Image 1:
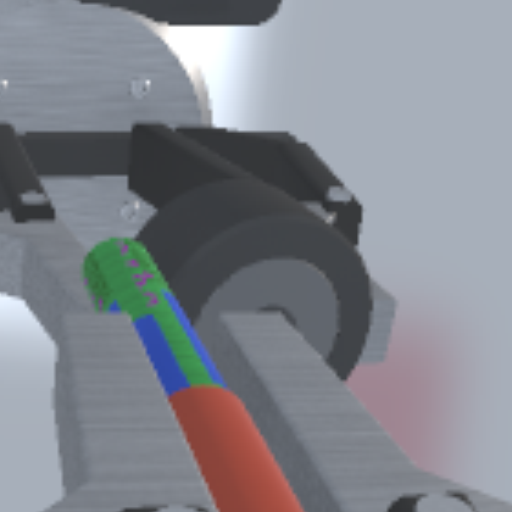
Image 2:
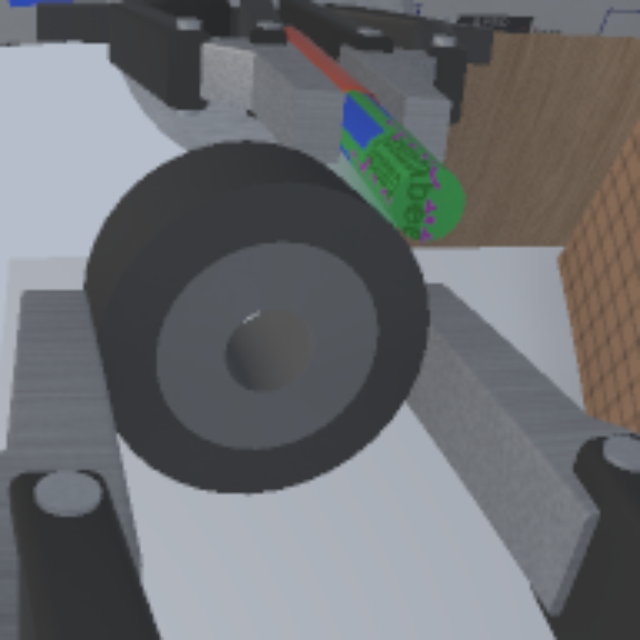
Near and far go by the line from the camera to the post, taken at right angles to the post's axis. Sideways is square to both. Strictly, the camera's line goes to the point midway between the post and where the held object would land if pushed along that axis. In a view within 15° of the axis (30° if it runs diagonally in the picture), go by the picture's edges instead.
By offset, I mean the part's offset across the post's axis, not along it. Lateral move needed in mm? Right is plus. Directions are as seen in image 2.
25 mm
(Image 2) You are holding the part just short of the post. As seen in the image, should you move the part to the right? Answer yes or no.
Yes
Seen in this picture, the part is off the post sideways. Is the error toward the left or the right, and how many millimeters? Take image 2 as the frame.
Toward the left, 25 mm
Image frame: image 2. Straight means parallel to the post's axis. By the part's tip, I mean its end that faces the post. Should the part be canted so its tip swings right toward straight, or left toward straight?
Right
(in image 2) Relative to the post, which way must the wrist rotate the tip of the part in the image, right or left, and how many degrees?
Right, 7 degrees
